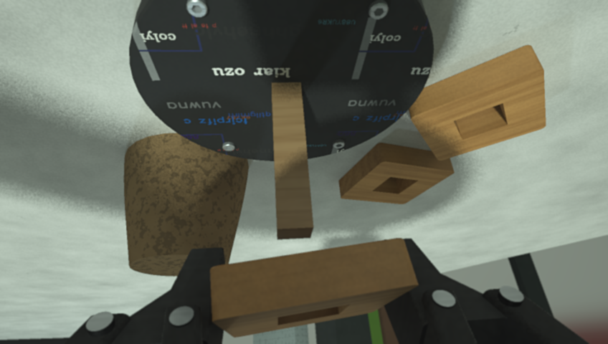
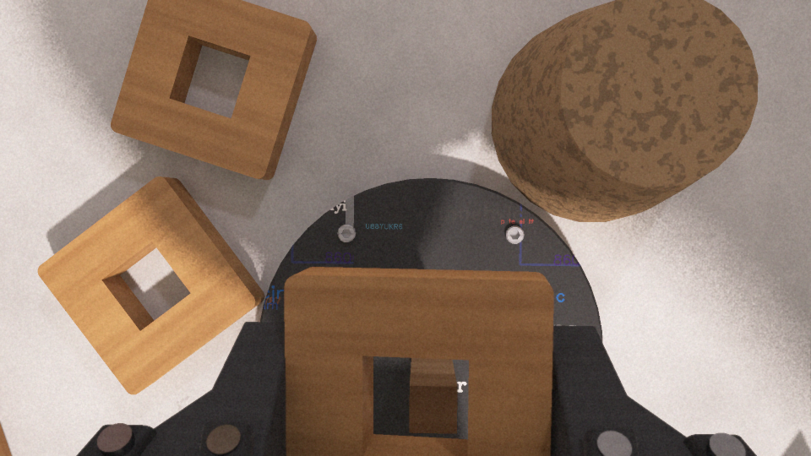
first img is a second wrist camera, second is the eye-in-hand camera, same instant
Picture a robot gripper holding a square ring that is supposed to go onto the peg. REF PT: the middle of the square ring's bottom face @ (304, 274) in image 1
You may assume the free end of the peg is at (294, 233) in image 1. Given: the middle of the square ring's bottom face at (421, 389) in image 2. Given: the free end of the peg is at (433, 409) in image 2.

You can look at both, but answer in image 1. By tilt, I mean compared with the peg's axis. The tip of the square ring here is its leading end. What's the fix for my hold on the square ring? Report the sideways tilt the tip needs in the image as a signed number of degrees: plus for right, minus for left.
6°
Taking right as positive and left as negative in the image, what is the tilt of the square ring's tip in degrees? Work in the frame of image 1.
-6°
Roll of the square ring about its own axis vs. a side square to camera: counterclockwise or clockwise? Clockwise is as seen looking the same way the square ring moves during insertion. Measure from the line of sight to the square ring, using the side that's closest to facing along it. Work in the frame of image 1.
Clockwise
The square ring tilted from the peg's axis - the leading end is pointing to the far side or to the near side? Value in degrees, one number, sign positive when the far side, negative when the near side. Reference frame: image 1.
1
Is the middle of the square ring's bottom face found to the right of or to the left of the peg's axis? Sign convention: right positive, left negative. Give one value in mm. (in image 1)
1.8
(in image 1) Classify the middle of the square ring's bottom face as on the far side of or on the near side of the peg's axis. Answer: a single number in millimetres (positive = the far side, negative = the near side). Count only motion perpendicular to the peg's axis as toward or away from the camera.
6.7
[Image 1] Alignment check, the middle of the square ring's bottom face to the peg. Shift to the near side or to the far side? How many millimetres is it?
6.7 mm to the near side
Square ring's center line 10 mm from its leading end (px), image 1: (311, 314)
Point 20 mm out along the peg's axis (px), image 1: (299, 317)
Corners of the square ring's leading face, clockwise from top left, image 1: (208, 266), (405, 236), (364, 279), (231, 301)
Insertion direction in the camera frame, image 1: [-0.07, -0.88, 0.46]
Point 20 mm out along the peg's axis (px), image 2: (435, 451)
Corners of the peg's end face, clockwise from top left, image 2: (409, 385), (457, 386), (456, 433), (409, 432)
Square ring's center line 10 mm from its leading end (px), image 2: (414, 409)
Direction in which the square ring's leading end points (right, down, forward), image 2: [0.12, -0.07, 0.99]
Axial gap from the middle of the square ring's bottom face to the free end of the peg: 9.0 mm
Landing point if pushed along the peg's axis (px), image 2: (421, 375)
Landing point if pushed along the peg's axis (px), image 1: (302, 240)
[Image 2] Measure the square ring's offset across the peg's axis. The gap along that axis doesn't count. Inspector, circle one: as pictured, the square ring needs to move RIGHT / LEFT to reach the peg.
Right
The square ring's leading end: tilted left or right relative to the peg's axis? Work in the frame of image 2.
Right
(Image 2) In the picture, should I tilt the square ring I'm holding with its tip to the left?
Yes
